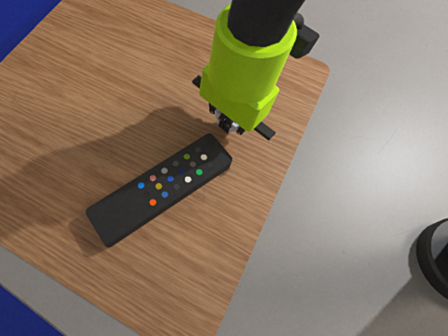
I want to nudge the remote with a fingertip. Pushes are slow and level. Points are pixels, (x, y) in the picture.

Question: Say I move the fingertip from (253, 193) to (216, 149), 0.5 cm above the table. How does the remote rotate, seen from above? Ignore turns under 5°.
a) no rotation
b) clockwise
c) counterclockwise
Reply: c
